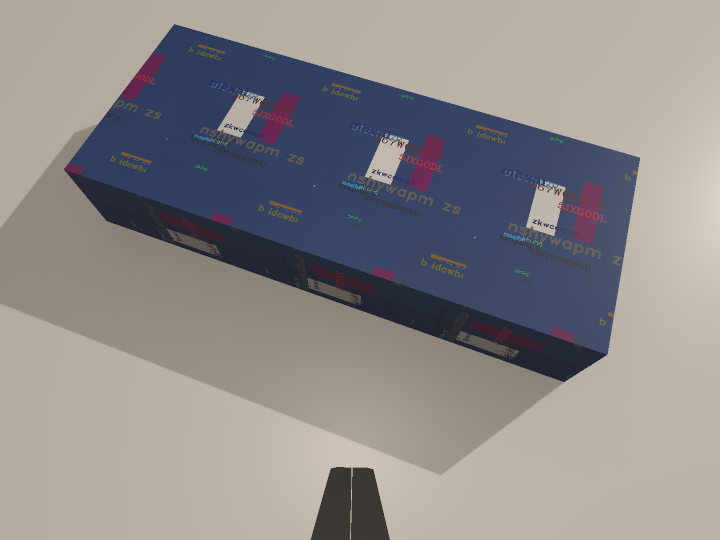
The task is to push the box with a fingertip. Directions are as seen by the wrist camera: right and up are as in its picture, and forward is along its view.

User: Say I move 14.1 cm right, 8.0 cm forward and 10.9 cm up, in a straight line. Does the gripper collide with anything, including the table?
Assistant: Yes.

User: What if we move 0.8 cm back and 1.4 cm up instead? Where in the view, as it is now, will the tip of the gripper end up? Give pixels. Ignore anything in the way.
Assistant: (351, 428)
